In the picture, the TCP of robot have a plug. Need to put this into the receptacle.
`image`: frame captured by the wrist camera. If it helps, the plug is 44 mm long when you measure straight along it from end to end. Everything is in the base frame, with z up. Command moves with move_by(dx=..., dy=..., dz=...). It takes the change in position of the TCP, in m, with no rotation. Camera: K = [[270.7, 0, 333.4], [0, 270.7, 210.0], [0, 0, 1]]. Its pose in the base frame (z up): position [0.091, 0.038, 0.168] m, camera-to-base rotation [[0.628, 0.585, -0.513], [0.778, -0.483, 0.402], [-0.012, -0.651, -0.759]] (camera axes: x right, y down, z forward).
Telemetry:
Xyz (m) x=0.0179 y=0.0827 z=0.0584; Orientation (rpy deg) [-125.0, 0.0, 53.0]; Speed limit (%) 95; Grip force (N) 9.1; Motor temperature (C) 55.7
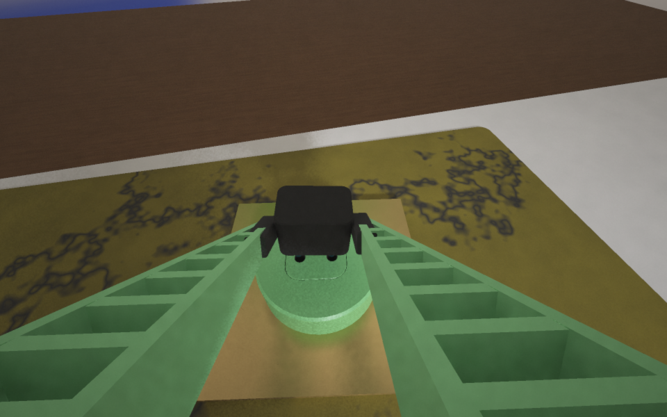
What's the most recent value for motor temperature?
55.7 C

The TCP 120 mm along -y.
move_by(dx=0.0000, dy=-0.1200, dz=0.0000)
